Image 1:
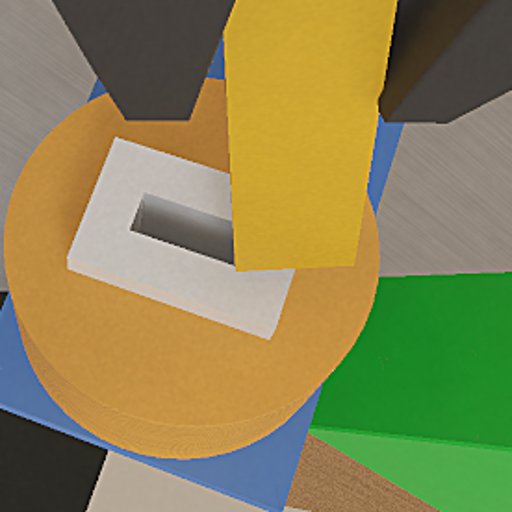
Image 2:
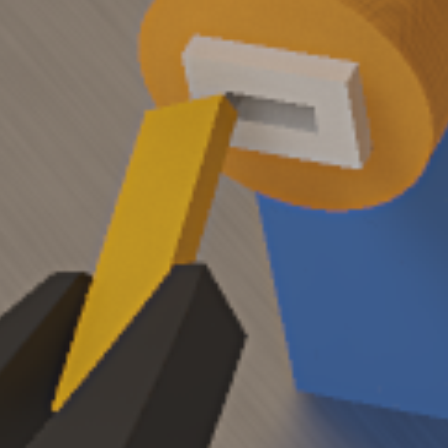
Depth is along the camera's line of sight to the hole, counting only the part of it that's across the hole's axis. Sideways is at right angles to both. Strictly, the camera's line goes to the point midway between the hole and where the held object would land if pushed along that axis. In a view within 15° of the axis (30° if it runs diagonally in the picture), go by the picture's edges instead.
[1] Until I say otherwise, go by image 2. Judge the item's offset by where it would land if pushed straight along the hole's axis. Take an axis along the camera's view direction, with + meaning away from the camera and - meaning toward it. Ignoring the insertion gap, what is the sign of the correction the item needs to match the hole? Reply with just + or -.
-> -
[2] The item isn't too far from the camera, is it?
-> Yes, it is.
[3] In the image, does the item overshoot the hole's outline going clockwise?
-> No.
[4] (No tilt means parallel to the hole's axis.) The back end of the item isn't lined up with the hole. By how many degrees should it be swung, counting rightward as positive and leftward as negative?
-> -11°
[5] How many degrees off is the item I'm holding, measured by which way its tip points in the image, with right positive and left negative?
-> -11°
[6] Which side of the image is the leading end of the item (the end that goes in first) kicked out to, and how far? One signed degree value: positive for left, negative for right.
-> 11°
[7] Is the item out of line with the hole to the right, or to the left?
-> left
